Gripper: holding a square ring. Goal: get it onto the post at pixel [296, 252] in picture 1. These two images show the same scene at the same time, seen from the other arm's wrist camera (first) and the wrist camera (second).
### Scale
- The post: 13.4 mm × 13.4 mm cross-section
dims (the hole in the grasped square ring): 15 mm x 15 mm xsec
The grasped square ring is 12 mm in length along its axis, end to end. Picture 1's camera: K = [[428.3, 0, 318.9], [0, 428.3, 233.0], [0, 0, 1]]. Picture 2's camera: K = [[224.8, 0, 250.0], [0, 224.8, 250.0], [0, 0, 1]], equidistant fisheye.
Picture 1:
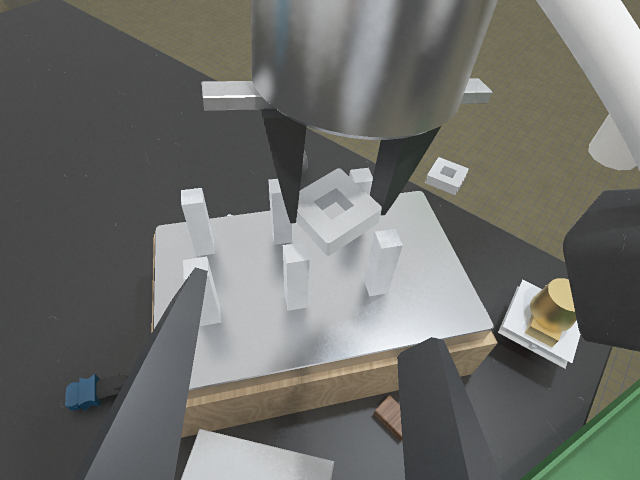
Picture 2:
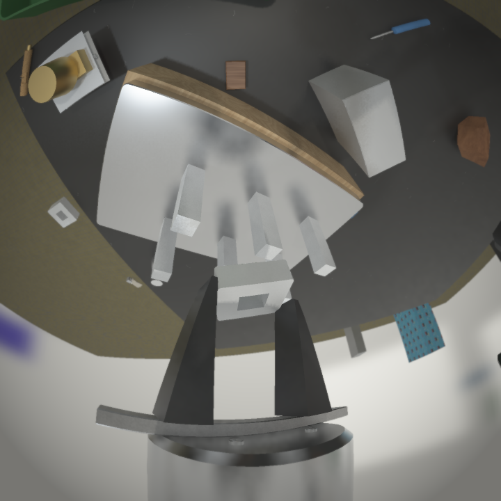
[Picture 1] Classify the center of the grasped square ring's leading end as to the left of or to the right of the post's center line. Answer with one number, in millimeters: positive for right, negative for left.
+20
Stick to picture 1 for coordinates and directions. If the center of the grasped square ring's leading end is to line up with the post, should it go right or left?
Left
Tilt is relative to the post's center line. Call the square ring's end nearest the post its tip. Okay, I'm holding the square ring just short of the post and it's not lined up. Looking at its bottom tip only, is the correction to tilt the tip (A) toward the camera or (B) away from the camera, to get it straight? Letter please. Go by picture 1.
A
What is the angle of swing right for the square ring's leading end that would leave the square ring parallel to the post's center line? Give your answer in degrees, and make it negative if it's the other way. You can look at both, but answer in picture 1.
-4
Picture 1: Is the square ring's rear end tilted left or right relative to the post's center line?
Left
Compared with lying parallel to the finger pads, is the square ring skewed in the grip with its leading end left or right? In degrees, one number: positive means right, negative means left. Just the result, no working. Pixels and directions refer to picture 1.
+9
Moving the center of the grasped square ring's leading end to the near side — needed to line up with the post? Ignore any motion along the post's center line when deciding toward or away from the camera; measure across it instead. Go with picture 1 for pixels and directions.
Yes
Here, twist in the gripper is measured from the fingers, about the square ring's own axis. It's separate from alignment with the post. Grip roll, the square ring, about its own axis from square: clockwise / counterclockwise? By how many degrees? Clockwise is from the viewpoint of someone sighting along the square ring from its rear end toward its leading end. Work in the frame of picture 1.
Counterclockwise, 25 degrees
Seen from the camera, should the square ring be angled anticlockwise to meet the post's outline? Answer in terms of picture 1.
No
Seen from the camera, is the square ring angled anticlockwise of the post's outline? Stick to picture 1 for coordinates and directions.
Yes
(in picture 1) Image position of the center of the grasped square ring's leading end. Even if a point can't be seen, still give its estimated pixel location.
[333, 217]
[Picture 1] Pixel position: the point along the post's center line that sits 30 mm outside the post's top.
[296, 218]
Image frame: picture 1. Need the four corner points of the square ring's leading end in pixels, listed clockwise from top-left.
[287, 212], [338, 181], [380, 221], [327, 257]
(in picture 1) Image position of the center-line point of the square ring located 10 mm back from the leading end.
[333, 205]
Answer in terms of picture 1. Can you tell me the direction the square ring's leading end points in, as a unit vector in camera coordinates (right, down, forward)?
[0.02, 0.56, 0.83]
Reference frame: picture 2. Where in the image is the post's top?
[268, 252]
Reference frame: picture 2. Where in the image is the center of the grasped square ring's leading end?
[247, 282]
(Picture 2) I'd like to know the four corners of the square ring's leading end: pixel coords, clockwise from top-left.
[214, 266], [286, 258], [272, 294], [214, 302]
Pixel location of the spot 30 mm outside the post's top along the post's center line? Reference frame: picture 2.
[276, 293]
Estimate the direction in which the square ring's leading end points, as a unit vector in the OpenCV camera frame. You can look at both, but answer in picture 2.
[-0.22, -0.75, 0.62]
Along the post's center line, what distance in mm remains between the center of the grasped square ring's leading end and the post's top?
28 mm
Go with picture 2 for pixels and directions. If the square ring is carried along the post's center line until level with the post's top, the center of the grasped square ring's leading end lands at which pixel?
[243, 242]
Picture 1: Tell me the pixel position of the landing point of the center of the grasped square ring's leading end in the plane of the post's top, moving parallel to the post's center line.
[330, 249]
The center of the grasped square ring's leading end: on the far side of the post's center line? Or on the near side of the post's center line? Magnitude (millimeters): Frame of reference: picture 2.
Near side, 14 mm
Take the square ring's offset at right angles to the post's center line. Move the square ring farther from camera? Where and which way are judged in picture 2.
Yes
